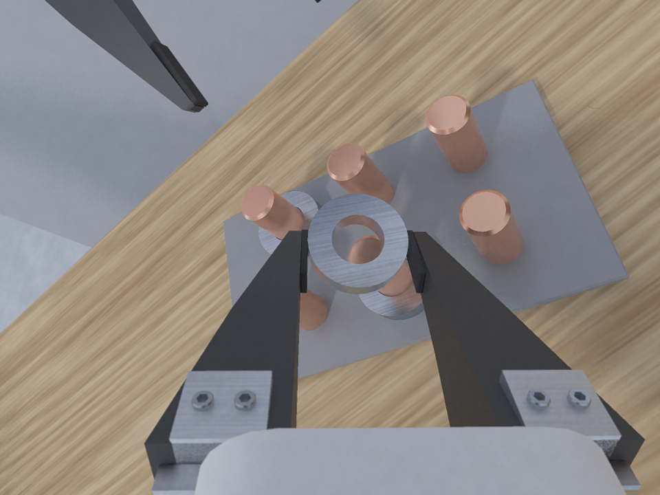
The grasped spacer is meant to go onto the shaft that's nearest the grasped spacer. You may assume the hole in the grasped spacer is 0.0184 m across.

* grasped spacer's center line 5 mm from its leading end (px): (357,242)
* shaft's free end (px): (367,256)
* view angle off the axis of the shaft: 29 deg
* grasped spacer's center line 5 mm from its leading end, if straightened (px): (350,243)

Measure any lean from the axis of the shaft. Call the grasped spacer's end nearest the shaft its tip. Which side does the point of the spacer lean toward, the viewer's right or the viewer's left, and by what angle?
The viewer's left, 29°
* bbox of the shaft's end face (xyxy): [349, 237, 385, 274]
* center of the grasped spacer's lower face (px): (356,247)
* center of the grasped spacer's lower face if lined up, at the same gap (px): (356,247)
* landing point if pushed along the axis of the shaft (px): (367,256)
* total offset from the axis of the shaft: 0 mm
